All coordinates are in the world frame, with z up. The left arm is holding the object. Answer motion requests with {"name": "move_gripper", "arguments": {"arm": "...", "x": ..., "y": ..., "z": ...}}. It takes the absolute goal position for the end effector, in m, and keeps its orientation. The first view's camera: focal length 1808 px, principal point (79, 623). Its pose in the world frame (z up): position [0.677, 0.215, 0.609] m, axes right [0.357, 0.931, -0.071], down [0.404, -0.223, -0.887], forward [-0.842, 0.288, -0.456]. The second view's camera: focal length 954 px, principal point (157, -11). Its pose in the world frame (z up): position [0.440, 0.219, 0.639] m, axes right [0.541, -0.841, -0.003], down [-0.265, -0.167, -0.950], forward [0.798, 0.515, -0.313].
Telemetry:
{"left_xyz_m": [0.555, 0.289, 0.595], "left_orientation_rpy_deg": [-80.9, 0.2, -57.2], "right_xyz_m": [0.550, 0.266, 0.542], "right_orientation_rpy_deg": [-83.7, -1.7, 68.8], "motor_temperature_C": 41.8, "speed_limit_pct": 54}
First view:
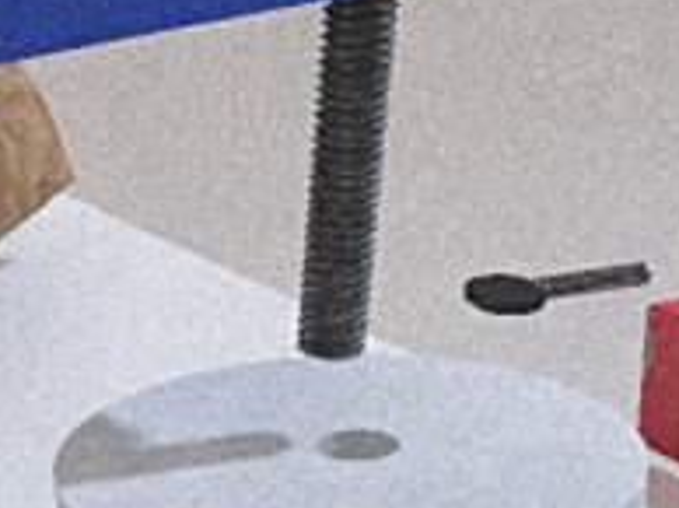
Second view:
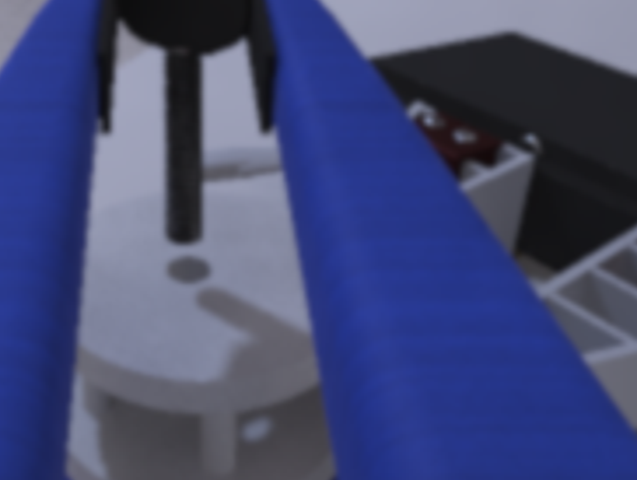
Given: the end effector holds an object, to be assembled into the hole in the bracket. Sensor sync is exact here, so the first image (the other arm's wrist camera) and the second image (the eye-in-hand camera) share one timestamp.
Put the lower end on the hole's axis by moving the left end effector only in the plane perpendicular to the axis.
{"name": "move_gripper", "arguments": {"arm": "left", "x": 0.558, "y": 0.290, "z": 0.595}}

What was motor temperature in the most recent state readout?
41.8 C
